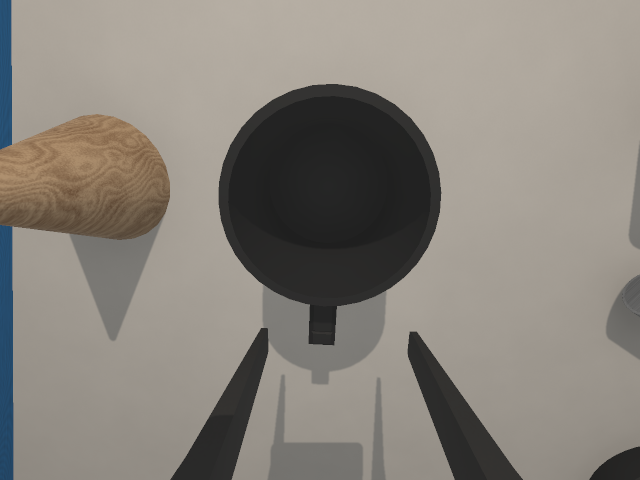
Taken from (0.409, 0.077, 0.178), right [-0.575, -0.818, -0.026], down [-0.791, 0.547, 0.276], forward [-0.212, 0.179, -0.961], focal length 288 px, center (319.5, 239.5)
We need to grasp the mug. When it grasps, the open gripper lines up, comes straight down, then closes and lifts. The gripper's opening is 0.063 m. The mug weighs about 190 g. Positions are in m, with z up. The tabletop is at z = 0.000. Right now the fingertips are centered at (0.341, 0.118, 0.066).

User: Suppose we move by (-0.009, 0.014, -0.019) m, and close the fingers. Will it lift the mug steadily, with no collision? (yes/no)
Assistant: no

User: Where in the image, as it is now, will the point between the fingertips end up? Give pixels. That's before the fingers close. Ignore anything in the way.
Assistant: (323, 343)

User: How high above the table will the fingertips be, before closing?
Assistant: 0.047 m
